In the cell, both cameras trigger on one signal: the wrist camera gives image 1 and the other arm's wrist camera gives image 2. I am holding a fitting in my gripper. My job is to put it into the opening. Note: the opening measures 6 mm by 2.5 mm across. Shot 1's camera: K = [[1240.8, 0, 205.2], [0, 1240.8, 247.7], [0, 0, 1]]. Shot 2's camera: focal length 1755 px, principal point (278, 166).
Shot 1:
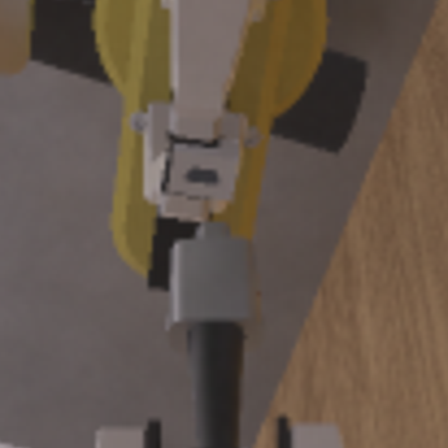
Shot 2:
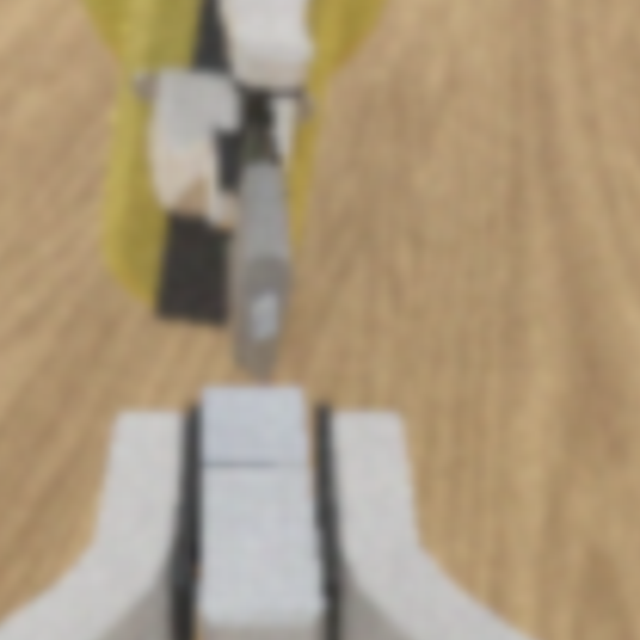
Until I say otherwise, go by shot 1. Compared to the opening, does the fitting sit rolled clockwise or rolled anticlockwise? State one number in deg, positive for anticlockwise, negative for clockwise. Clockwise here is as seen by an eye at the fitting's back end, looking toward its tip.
9

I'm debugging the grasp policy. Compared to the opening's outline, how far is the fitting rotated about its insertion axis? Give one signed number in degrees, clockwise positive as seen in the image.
-9°
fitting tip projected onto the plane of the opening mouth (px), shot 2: (269, 479)
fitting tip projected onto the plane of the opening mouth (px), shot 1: (216, 185)
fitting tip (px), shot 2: (262, 359)

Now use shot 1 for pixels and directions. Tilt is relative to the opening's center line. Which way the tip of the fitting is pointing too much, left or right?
It points too much to the left.

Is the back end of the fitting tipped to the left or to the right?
right
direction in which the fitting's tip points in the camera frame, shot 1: [0.00, -0.38, 0.93]
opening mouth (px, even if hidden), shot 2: (253, 451)

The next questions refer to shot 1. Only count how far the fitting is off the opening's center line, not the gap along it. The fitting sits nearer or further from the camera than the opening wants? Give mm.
Further, 1.3 mm.

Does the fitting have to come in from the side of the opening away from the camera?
Yes
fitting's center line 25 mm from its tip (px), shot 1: (214, 298)
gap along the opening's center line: 19.9 mm
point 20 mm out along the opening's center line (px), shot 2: (248, 333)
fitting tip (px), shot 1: (213, 227)

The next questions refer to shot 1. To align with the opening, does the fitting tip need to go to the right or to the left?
left

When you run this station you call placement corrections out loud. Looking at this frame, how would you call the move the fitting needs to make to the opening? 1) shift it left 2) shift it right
1

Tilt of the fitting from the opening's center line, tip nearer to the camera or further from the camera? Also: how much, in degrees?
nearer, 1°
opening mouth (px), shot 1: (202, 176)

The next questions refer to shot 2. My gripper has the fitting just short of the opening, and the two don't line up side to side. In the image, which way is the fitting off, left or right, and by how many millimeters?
Right, 1.1 mm

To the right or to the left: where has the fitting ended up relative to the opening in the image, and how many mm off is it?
To the right, 1.1 mm
